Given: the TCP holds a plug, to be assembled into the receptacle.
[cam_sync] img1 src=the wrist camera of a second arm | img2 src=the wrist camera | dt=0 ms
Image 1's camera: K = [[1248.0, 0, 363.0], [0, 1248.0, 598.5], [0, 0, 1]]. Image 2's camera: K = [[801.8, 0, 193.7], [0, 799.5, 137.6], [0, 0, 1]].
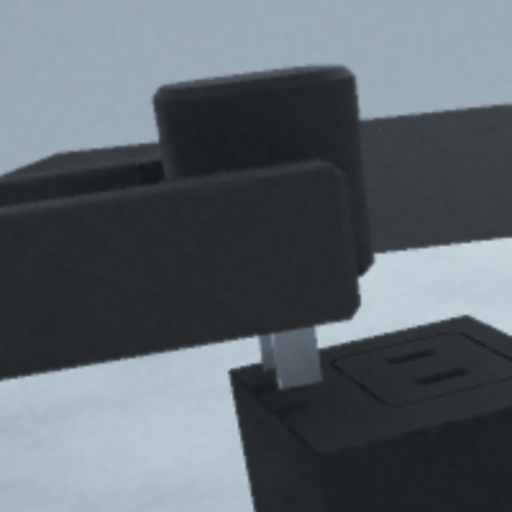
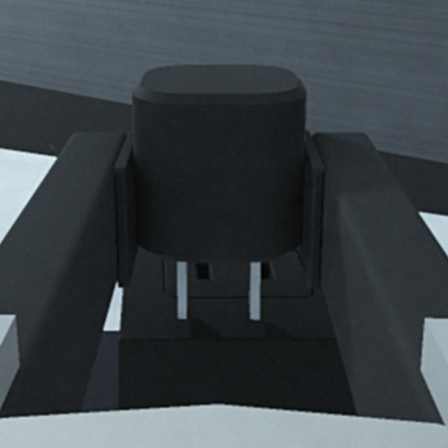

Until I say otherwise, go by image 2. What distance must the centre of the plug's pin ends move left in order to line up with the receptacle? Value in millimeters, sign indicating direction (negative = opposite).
-2.7
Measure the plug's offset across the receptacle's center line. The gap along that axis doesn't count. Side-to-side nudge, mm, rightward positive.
2.7 mm
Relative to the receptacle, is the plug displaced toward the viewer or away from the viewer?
Toward the viewer
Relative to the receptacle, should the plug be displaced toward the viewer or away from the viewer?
Away from the viewer
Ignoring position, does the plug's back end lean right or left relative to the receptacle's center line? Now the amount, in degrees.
Left, 2 degrees
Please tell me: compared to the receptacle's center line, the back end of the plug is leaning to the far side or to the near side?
Far side
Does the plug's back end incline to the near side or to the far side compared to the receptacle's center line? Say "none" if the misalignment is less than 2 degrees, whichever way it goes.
none
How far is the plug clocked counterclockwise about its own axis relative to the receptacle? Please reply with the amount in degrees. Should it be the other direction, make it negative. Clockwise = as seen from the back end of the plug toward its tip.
-5
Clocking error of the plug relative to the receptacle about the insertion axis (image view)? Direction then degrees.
CW 5 deg
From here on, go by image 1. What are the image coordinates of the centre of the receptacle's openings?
(425, 366)
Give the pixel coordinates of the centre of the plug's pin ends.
(291, 376)
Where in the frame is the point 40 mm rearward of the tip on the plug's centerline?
(252, 96)
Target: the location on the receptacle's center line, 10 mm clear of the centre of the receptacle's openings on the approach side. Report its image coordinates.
(418, 302)
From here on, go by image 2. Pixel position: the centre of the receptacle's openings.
(234, 270)
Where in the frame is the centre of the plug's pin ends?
(218, 312)
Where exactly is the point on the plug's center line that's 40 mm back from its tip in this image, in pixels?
(219, 93)
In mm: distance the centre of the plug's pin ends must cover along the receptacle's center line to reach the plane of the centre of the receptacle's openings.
1.7 mm
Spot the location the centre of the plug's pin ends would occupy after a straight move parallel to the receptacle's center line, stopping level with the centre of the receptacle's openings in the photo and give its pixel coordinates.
(218, 320)
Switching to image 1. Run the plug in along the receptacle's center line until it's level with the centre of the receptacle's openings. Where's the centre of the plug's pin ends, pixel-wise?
(293, 387)
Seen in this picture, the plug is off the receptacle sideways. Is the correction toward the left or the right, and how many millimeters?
Toward the right, 20.6 mm
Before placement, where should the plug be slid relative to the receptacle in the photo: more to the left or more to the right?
It should be slid more to the right.
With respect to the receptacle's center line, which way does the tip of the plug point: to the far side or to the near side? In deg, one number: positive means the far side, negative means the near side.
-2
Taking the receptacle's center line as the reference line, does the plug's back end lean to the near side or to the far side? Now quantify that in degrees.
Far side, 2 degrees
